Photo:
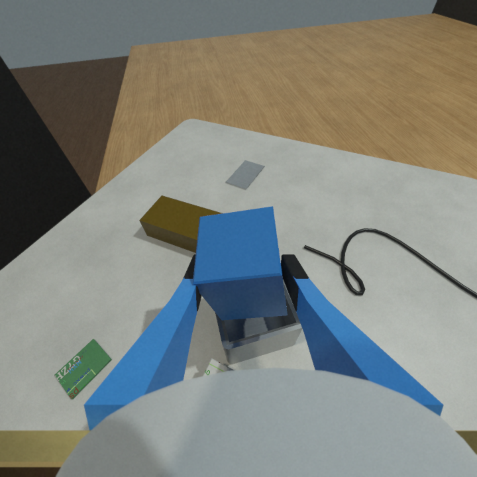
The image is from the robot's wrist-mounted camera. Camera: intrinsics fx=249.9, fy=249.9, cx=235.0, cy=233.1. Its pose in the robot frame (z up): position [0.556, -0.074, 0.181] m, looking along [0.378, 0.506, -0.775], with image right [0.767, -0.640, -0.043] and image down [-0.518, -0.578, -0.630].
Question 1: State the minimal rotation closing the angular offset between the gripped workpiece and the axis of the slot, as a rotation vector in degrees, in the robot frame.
[4, 9, 0]
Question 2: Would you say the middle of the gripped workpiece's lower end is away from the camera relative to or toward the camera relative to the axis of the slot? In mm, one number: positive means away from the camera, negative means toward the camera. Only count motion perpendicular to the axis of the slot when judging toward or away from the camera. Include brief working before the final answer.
Leading end at [252, 287], slot at [252, 298]
Gap along the axis ≈ 14.3 mm
Pushed straight in, it lands at [252, 297]
Its miss has a component of 1.7 px away from the camera
Scale that way ≈ 1.37 px/mm
Offset = 1.7 / 1.37 = 1.2 mm
Final answer: +1.2
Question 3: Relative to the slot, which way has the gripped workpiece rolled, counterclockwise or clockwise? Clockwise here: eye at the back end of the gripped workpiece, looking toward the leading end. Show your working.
Across its leading end, its midline runs from [224, 290] to [282, 284]
Matched to the slot, that would run from [224, 297] to [280, 277]
So it's rolled about 15° clockwise
Final answer: Clockwise
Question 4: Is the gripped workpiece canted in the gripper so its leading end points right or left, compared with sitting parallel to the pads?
Right
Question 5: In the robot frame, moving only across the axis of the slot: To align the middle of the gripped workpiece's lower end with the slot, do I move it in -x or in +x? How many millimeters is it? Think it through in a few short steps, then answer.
Move right ≈ 0.4 mm, along [0.73, -0.69, 0.00]
Move away from the camera ≈ -1.2 mm, along [0.69, 0.73, 0.00]
x: 0.4 × 0.73 + -1.2 × 0.69 = -0.5 mm
Final answer: -x, 0.5 mm
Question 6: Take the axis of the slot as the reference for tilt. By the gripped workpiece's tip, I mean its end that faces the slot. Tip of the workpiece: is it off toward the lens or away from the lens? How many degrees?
Away from the lens, 3°
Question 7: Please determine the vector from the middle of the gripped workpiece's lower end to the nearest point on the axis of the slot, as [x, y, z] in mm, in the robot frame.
[-0.5, -1.2, 0.0]
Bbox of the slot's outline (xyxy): [214, 264, 297, 341]
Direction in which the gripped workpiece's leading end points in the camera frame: [0.21, 0.58, 0.79]
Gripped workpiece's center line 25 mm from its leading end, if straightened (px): [253, 267]
